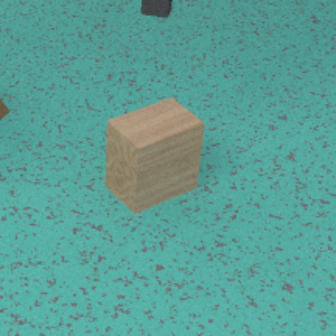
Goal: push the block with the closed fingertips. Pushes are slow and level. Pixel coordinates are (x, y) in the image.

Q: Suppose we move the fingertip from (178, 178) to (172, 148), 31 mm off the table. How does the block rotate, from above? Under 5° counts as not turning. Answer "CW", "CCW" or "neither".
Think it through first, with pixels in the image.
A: In the image, it goes mostly up.
The center of mass is at (153, 155).
The push's line passes right of the center of mass.
Pushing up, right of the center of mass, turns it counterclockwise.
Answer: CCW
